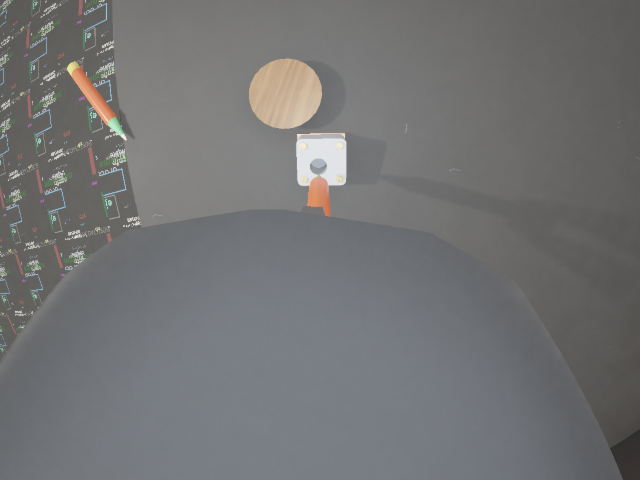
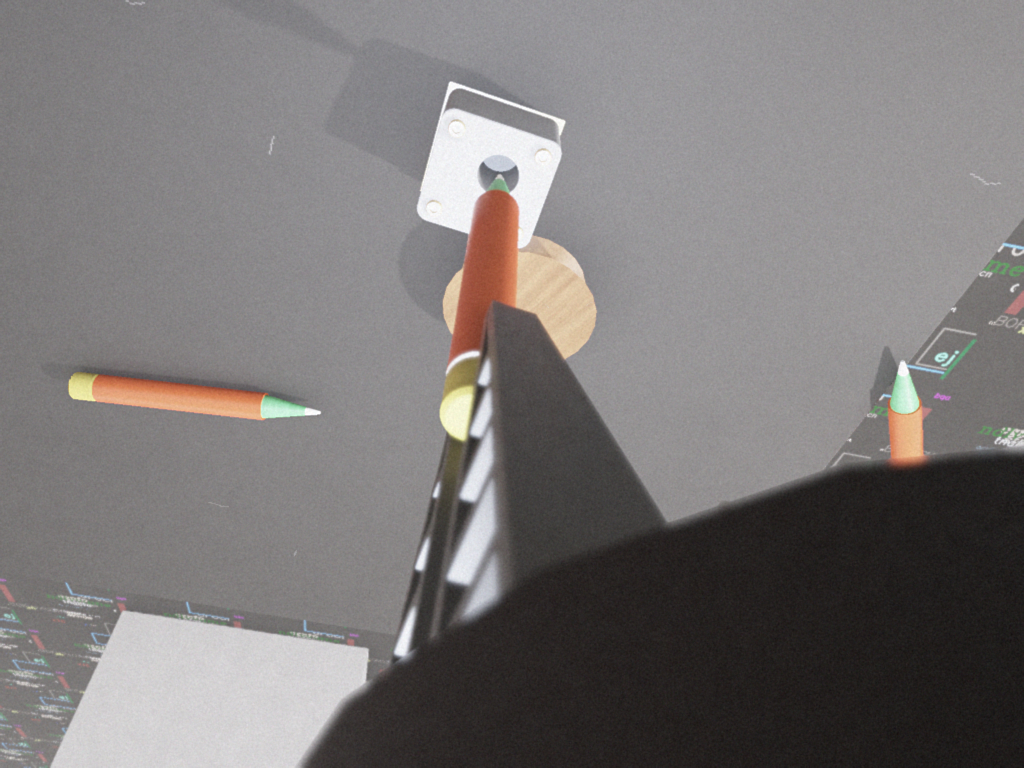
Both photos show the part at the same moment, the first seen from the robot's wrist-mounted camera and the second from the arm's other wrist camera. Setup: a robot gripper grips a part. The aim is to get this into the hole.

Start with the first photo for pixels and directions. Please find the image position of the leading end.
(318, 175)
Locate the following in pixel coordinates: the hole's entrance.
(318, 166)
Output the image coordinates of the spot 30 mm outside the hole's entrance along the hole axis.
(318, 177)
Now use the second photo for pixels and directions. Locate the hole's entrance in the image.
(498, 175)
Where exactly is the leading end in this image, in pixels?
(499, 176)
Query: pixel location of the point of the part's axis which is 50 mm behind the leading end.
(492, 247)
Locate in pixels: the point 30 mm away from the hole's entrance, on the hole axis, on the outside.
(494, 213)
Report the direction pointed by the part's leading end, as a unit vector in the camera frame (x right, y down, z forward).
[0.02, -0.59, 0.81]
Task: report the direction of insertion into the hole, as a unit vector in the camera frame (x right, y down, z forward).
[0.02, -0.59, 0.81]
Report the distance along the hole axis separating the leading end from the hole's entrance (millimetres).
10.9 mm
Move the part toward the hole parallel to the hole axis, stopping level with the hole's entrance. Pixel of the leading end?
(501, 163)
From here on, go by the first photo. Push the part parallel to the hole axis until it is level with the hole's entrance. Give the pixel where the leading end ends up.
(318, 171)
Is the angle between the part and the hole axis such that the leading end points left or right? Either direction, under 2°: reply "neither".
neither
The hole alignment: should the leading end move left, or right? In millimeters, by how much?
Left, 0.4 mm
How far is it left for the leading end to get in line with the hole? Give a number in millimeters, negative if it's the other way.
0.4
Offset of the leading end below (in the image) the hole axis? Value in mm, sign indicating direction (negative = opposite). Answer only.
4.0
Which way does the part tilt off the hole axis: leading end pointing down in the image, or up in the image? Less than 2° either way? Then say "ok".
ok
